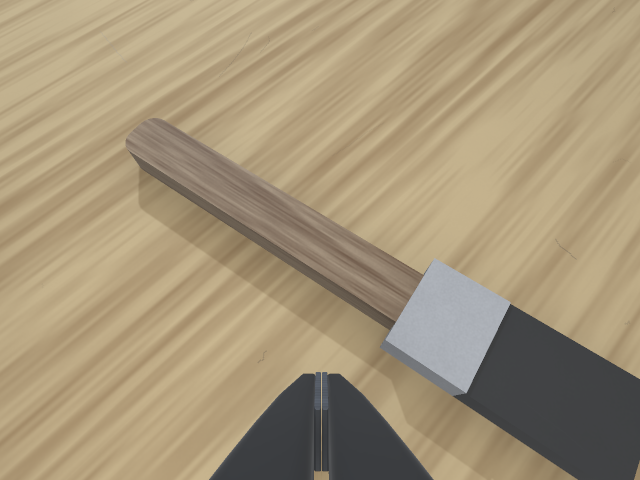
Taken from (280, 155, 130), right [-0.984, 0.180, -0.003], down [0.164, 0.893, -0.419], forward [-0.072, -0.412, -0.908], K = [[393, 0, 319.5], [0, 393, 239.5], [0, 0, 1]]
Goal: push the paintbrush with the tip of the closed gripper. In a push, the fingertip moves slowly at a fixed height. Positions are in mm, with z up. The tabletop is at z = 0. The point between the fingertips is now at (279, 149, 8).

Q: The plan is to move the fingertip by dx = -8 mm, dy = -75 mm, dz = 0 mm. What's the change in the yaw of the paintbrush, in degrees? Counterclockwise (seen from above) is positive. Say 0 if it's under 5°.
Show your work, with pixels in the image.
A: The push goes from (321, 397) to (306, 177).
In the image, it goes mostly up.
The center of mass is at (375, 284).
The push's line passes left of the center of mass.
Pushing up, left of the center of mass, turns it clockwise.
Answer: -20

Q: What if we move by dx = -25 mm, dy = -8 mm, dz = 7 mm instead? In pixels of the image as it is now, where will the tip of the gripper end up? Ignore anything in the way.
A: (401, 348)

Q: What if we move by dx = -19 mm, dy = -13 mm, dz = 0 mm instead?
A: (376, 342)

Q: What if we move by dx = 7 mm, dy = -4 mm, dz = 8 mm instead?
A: (292, 384)
